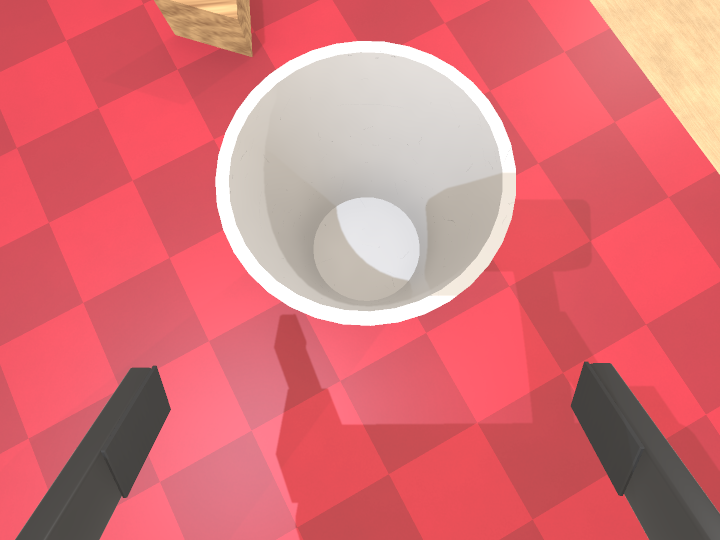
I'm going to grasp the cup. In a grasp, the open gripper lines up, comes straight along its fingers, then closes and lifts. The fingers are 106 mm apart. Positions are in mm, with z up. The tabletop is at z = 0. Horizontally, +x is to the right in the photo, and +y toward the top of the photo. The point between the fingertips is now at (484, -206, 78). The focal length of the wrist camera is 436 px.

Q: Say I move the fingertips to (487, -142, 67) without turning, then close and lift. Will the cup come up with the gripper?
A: Yes.

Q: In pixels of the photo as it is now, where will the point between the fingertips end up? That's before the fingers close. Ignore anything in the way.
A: (377, 170)
